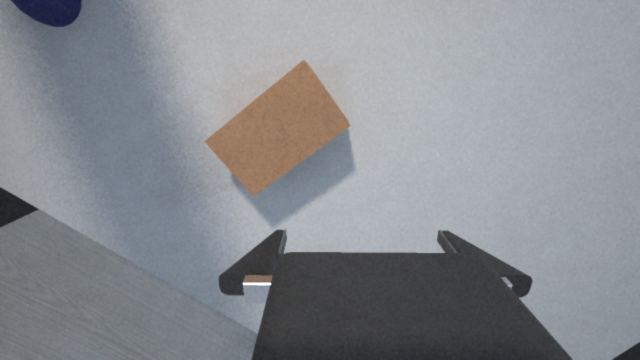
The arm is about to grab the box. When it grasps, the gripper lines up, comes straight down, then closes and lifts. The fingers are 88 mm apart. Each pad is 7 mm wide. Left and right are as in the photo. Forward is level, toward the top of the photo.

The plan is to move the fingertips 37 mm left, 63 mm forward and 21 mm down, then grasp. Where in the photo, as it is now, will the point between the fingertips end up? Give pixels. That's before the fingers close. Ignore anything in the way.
(299, 120)

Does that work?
Yes.

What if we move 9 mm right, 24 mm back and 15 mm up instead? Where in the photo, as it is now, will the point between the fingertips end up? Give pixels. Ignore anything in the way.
(378, 285)
